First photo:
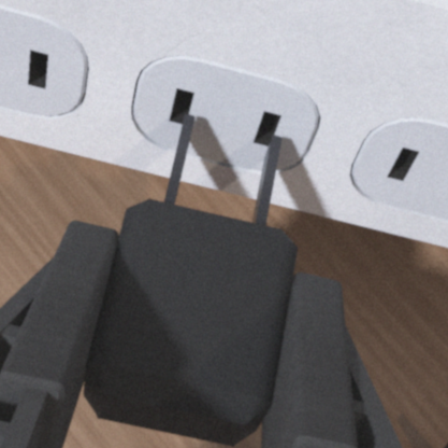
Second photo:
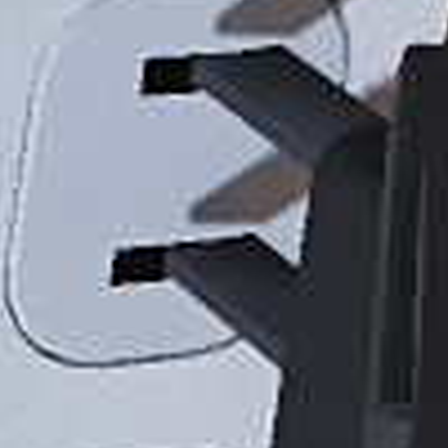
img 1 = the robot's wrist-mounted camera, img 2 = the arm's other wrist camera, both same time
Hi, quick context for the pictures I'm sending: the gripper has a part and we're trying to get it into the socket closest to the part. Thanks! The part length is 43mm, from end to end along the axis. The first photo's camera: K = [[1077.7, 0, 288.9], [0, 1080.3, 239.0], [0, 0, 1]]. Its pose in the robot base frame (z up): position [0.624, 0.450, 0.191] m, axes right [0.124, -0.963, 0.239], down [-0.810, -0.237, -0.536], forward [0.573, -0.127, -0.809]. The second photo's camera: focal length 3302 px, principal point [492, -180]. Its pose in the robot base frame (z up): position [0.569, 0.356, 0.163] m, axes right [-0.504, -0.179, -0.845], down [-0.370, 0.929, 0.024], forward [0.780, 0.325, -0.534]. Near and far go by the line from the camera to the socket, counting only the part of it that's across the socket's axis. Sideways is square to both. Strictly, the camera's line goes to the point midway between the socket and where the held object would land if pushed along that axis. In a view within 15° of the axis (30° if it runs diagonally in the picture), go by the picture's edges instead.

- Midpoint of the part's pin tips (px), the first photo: [231, 135]
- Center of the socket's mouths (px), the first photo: [224, 118]
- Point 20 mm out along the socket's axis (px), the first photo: [200, 230]
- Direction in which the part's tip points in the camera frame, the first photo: [0.15, -0.88, 0.46]
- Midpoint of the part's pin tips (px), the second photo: [219, 155]
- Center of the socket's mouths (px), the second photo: [182, 168]
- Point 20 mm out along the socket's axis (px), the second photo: [337, 332]
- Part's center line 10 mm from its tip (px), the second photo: [315, 230]
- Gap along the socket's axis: 1.5 mm
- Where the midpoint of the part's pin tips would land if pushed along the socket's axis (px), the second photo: [208, 144]
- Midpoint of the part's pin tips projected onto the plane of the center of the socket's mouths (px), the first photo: [232, 127]
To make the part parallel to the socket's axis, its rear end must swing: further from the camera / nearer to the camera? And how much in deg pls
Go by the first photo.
Nearer, 8 deg
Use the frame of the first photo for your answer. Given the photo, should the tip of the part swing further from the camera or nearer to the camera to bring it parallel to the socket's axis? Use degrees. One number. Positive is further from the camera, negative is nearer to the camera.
8
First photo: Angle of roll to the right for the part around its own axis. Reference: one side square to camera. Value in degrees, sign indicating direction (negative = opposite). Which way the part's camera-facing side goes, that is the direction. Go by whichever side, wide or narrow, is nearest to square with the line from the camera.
2
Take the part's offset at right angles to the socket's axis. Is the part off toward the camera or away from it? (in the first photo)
away
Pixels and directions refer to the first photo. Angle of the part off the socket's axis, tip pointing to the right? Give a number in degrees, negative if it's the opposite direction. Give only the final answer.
0
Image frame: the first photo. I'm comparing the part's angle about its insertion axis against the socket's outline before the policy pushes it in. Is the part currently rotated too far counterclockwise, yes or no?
Yes.
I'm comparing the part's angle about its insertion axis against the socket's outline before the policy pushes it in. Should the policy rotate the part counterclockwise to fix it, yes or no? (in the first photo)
No.
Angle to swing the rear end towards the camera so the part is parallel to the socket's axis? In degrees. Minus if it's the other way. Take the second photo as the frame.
6
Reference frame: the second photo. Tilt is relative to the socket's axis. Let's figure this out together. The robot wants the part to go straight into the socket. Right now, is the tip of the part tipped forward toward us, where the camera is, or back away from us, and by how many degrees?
Forward toward us, 6 degrees.
